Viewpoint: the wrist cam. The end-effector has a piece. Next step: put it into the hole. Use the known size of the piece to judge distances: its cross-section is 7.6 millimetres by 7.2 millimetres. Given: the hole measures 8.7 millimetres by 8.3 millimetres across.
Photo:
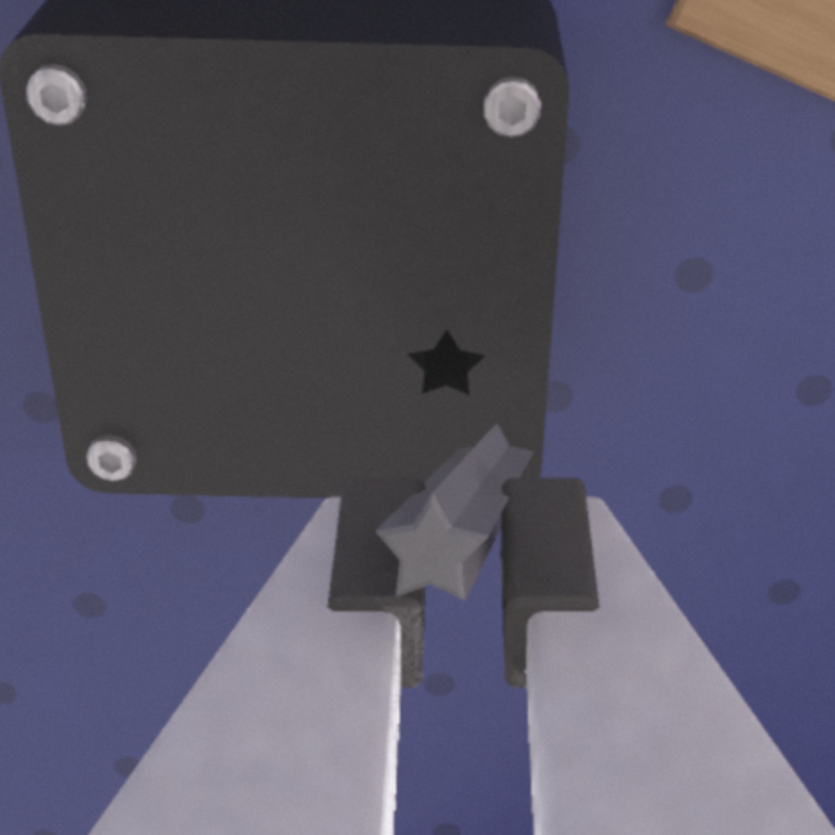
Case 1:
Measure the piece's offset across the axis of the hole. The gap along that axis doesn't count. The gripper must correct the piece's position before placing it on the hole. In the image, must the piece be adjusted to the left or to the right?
To the left
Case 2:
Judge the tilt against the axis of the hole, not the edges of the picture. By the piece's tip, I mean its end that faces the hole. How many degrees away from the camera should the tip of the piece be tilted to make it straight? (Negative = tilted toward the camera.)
-27°
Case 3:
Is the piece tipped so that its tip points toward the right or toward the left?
Its tip points toward the right.
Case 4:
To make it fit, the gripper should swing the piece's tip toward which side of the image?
Left
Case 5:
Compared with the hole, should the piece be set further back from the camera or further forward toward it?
Further forward
